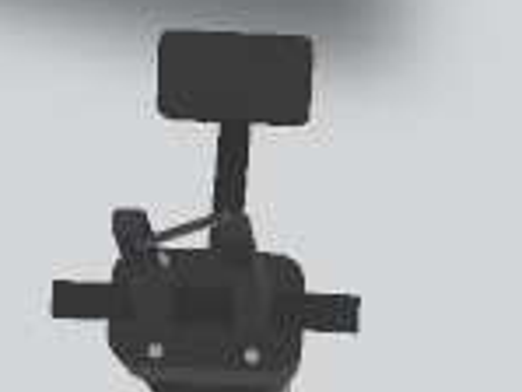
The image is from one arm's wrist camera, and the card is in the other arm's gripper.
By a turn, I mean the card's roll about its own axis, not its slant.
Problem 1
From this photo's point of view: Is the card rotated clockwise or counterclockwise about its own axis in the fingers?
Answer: Counterclockwise
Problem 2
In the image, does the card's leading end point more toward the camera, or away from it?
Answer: Toward
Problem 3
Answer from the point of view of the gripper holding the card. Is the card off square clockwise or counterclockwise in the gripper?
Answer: Clockwise
